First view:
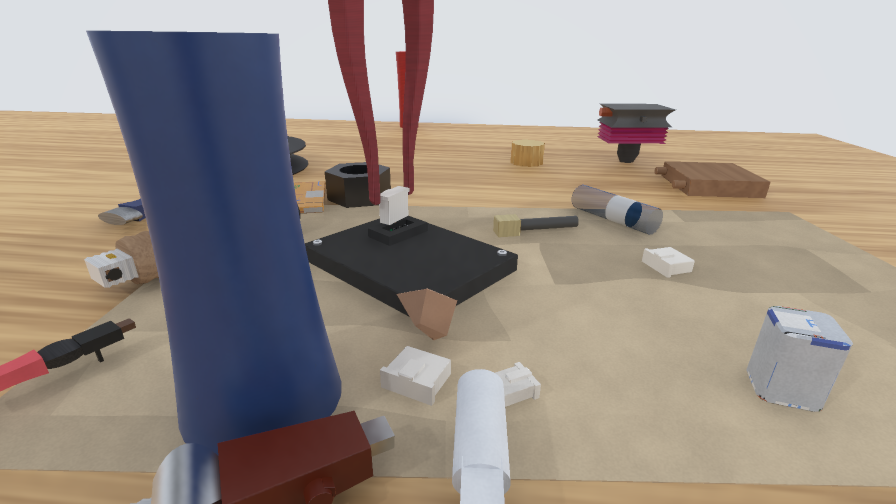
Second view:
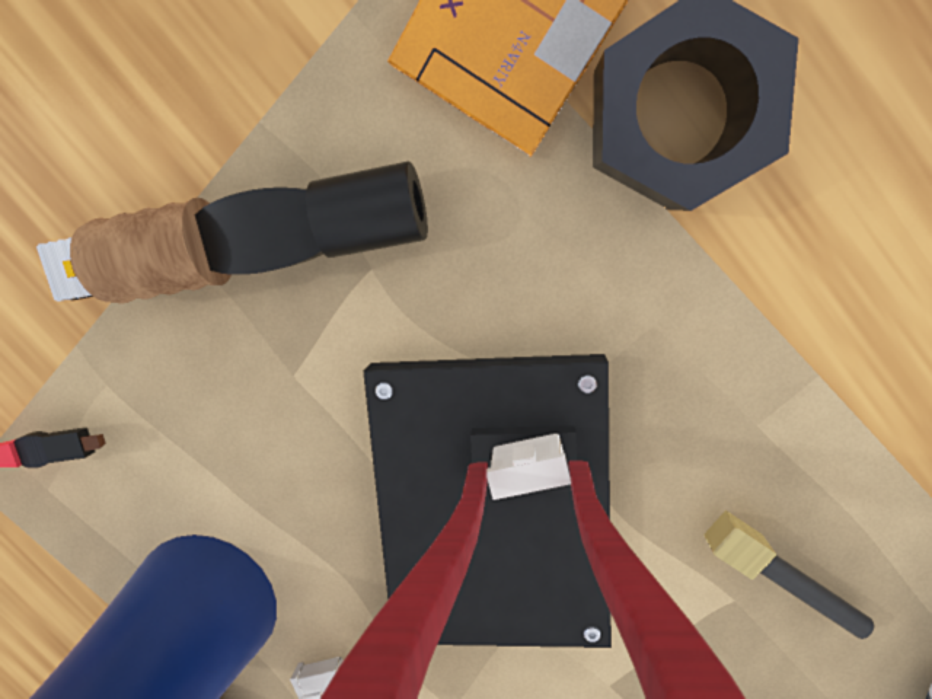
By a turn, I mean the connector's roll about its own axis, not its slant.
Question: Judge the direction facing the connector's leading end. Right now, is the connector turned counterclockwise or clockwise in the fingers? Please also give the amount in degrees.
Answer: 12° clockwise
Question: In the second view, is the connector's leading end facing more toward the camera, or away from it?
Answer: away
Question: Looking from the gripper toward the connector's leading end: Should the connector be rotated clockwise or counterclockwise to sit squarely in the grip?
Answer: clockwise
